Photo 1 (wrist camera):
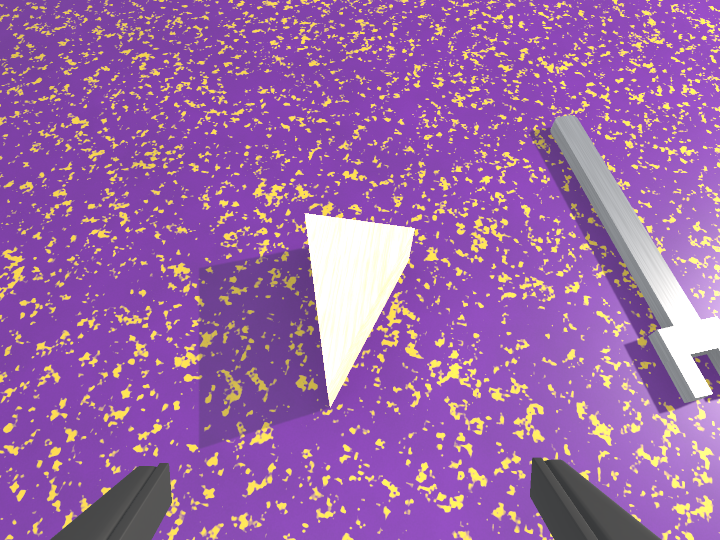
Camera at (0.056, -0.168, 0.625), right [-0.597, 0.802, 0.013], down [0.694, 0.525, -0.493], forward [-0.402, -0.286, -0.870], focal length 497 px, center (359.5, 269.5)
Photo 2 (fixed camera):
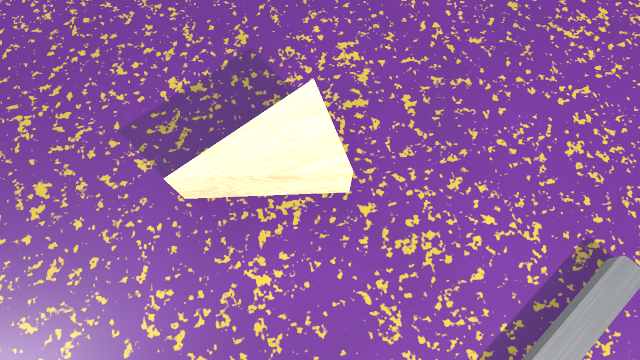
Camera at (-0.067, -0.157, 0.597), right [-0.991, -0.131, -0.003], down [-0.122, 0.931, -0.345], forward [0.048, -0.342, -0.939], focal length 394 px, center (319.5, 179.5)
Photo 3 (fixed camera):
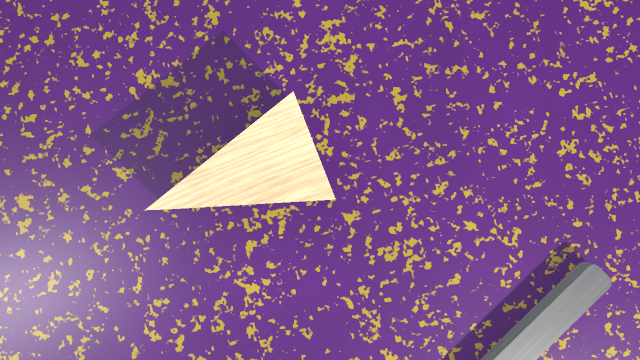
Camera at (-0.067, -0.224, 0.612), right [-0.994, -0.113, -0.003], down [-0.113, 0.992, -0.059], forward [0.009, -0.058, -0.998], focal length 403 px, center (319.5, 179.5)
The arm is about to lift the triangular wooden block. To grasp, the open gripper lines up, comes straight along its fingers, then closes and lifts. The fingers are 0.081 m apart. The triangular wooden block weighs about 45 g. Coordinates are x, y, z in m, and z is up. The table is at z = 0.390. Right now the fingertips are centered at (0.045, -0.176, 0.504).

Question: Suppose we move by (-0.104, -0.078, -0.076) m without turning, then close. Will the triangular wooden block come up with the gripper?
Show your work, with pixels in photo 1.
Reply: Open fingertips: (269, 212) and (435, 211)
Their height above the table: 0.038 m
Way in: clear.
Between the pads: nothing. They close 0.004 m short of it.
Answer: No

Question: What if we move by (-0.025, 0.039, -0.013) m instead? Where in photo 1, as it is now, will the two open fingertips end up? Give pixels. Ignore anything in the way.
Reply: (377, 502) and (703, 496)

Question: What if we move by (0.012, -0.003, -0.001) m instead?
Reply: (122, 519) and (491, 512)

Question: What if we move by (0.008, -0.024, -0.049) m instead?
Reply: (147, 473) and (403, 469)

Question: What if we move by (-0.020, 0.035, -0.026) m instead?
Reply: (351, 515) and (652, 509)
